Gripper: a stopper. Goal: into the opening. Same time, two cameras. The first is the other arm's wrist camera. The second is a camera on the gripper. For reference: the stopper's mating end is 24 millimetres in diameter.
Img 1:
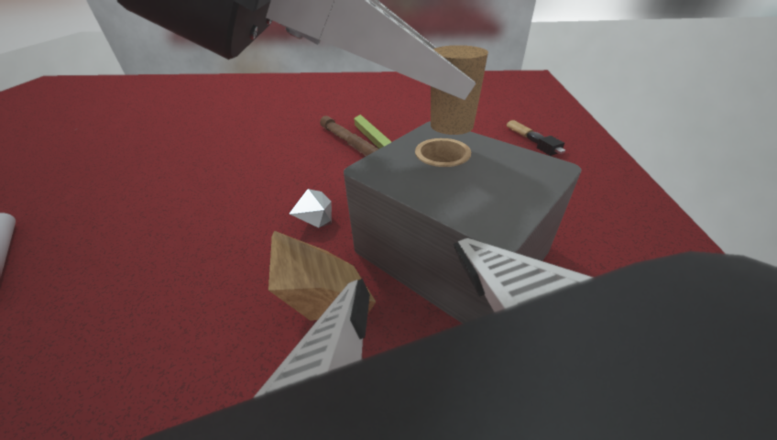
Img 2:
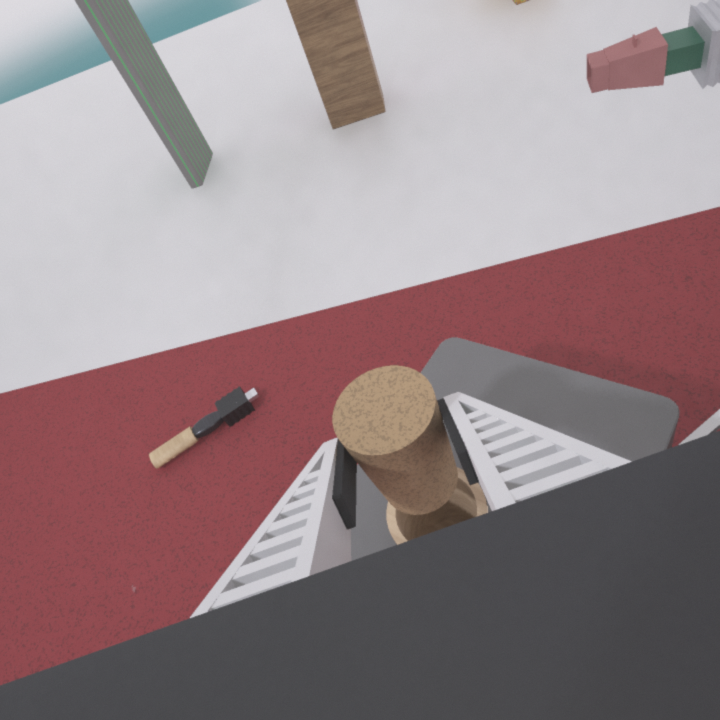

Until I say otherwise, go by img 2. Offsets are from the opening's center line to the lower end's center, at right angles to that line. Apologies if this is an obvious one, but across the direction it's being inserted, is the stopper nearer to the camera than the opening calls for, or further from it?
further
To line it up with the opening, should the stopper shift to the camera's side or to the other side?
the camera's side
